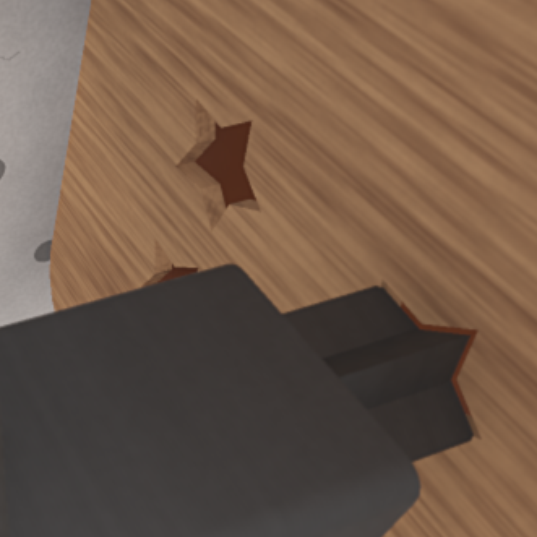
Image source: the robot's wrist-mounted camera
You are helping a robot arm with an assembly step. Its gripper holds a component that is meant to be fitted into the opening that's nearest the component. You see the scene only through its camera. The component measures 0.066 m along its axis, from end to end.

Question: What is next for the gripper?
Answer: It's lined up and straight, so guide it straight in.

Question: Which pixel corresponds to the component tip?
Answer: (409, 367)

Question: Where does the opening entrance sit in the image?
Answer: (410, 366)

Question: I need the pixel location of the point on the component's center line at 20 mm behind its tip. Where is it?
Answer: (219, 431)

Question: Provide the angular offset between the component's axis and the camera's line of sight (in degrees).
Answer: 47.9

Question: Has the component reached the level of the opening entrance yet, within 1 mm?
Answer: Yes

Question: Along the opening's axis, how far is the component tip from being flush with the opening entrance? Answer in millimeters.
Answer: 0.2 mm

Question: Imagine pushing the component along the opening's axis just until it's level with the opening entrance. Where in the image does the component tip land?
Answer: (411, 367)

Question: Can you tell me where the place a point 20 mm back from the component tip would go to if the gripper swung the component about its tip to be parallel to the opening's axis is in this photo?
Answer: (219, 431)

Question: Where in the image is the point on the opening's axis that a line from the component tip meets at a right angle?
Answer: (408, 367)
